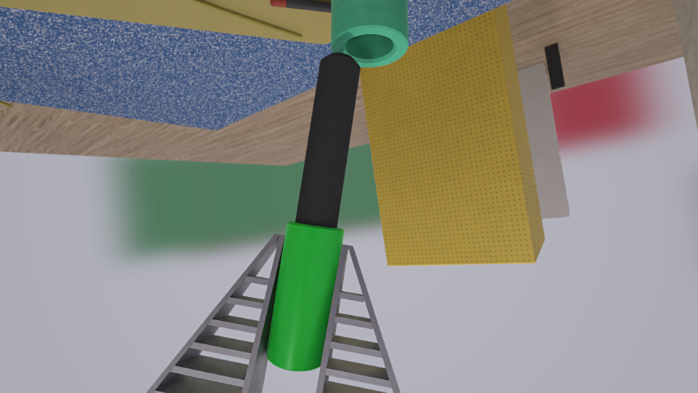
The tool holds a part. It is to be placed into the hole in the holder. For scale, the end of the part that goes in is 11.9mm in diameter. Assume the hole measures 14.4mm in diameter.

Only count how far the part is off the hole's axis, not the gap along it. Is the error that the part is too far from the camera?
No
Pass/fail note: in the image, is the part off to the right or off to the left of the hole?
Off to the left
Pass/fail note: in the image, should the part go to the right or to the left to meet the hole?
To the right
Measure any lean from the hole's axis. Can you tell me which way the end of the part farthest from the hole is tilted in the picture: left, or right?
Left
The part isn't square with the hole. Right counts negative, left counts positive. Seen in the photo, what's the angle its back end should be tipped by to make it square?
-8°
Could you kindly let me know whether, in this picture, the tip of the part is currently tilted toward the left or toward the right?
The tip is tilted toward the right.
